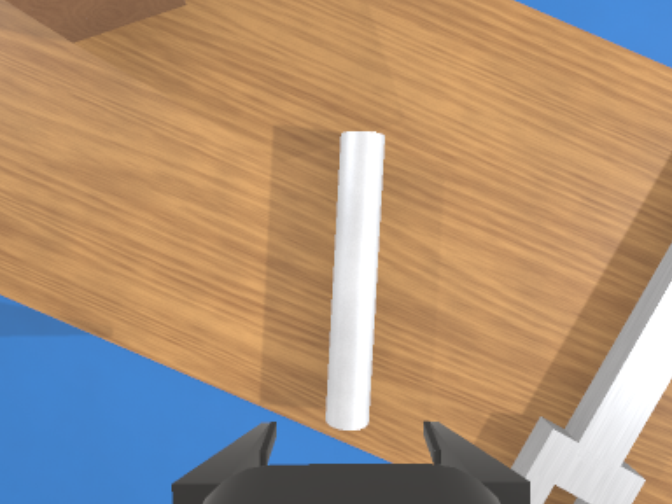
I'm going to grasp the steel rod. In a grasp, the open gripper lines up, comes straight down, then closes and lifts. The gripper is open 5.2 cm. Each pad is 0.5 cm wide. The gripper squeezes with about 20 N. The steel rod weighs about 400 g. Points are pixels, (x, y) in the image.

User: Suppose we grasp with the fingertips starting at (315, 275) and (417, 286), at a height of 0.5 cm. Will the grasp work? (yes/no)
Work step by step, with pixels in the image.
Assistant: Way in: clear.
The fingers overlap it by 1.6 cm from their tips.
Width at the pads: 2.1 cm
Once gripped, the pads press on it head-on.
Weight: about 400 g
Center of mass: (355, 278), 0.1 cm horizontally from the middle of where it's gripped
The pads can hold that.
Answer: yes
